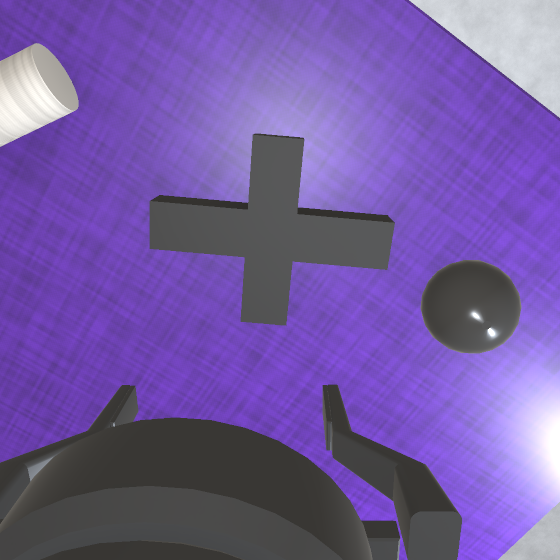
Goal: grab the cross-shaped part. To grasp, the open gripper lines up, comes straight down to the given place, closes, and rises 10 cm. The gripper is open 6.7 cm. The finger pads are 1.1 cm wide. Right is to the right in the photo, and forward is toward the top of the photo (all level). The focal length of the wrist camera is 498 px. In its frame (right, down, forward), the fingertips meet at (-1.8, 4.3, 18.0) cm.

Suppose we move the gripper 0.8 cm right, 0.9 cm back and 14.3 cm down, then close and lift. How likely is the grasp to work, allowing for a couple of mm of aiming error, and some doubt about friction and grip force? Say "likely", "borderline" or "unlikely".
borderline
